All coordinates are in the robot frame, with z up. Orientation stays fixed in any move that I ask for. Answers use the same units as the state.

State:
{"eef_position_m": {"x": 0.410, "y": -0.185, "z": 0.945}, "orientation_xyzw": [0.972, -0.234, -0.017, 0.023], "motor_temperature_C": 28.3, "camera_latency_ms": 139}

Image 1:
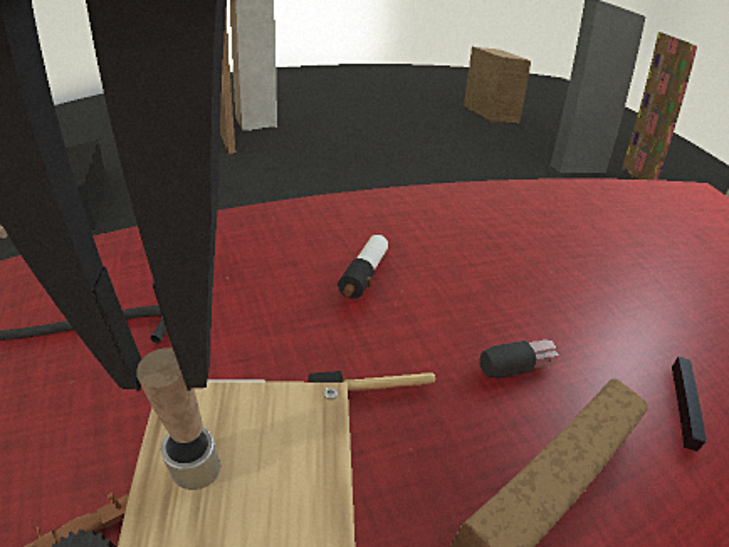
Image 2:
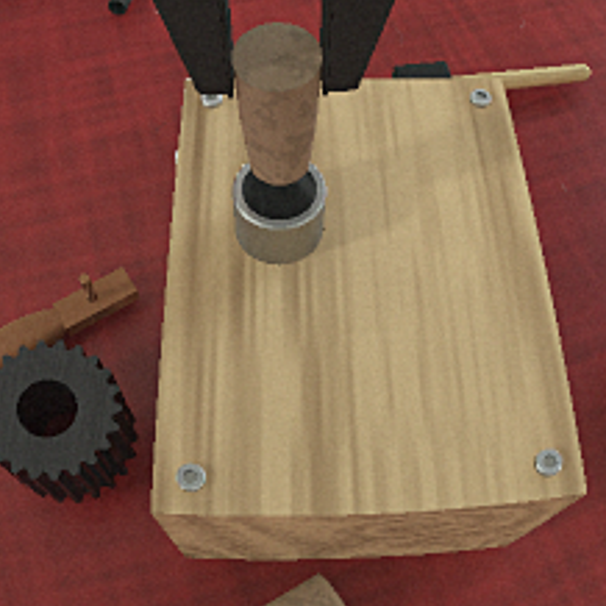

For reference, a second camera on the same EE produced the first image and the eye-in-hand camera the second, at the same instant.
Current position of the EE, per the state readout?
{"x": 0.410, "y": -0.185, "z": 0.945}

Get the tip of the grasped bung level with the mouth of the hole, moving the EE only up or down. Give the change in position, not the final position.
{"x": 0.000, "y": 0.000, "z": -0.004}
